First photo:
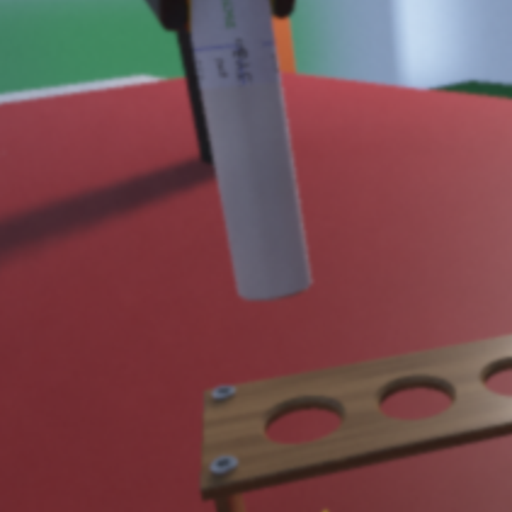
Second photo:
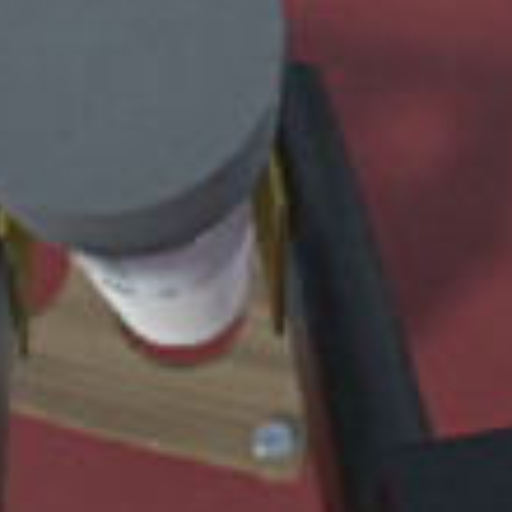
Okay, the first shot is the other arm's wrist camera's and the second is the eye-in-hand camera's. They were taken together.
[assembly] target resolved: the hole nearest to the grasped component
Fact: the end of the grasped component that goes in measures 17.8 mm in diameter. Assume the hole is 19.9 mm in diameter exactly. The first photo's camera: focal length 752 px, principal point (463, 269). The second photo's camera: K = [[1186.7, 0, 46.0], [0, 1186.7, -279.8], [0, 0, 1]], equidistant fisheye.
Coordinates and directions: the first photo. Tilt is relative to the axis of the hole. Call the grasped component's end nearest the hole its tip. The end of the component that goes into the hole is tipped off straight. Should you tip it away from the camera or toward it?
away
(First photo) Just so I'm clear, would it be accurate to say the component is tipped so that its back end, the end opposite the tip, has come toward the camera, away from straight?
No
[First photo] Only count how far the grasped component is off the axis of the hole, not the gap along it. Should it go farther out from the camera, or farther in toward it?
Farther in toward the camera, 5.2 mm.
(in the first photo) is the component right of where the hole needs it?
no
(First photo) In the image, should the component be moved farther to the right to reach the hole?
Yes
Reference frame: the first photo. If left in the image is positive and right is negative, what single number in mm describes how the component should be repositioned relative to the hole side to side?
-1.8 mm
